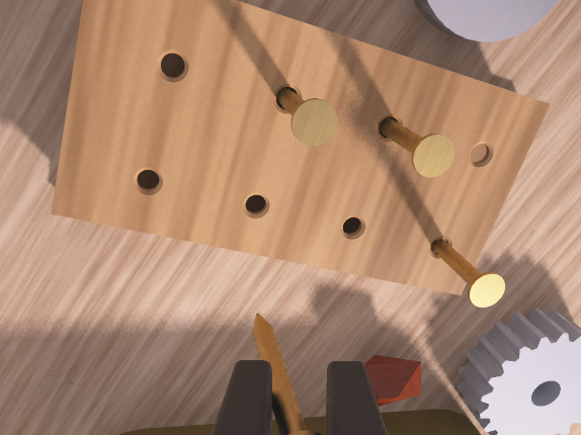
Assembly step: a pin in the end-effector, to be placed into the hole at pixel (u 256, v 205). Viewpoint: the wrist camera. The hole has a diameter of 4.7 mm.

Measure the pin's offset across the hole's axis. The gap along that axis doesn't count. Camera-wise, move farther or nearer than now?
Nearer

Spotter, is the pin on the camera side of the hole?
No

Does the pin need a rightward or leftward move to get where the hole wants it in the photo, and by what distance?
Rightward, 7.4 mm

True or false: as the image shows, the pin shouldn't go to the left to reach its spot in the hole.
True

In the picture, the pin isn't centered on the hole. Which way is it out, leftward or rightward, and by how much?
Leftward, 7.4 mm

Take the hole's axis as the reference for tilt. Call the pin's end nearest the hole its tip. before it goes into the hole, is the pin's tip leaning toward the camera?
yes

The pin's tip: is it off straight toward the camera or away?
Toward, by 1.9°.
